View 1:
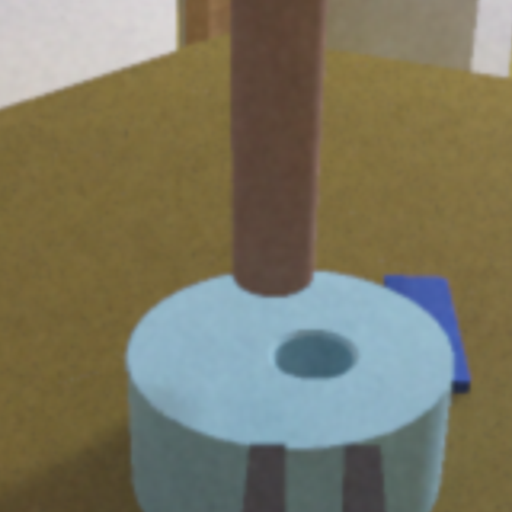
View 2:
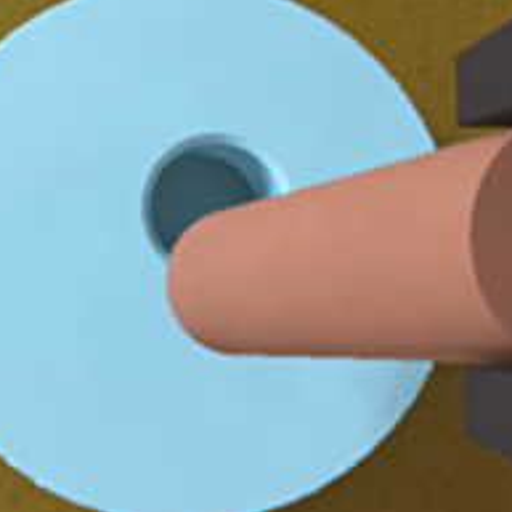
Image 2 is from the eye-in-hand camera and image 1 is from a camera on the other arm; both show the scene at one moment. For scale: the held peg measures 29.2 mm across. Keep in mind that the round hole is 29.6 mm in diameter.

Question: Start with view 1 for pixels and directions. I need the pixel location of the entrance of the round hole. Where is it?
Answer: (313, 353)
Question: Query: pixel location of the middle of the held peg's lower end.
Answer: (273, 273)
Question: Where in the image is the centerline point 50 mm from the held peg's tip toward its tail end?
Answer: (275, 148)
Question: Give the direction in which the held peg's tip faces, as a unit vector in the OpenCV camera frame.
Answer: [-0.05, 0.87, 0.50]
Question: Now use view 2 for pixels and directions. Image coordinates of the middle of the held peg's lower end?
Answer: (238, 282)
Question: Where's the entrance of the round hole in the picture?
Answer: (219, 208)
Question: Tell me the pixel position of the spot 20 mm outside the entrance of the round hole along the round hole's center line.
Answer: (236, 203)
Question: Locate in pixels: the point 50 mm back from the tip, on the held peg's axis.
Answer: (329, 271)
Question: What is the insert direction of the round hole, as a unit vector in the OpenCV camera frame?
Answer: [-0.37, 0.00, 0.93]
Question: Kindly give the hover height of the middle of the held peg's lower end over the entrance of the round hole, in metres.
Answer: 0.0293 m
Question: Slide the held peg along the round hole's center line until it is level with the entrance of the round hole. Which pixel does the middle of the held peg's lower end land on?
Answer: (213, 283)
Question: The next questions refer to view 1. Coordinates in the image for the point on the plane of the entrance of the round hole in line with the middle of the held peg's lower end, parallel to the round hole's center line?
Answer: (271, 344)
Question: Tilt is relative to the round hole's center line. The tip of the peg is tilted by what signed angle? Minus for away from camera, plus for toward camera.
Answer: -7°
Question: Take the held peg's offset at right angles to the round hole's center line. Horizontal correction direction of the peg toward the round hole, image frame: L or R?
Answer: R
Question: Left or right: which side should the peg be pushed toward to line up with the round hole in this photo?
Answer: right
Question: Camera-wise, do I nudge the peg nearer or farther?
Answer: nearer
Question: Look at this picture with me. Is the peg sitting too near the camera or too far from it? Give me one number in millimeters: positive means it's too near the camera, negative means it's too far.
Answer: -5.4 mm
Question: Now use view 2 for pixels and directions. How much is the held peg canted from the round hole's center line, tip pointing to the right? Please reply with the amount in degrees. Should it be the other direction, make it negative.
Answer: -7
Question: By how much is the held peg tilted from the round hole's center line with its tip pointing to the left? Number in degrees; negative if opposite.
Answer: +7
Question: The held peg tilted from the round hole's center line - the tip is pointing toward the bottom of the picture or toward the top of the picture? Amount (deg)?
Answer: down, 2 deg
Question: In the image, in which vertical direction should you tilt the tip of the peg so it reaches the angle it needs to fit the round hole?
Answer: Up
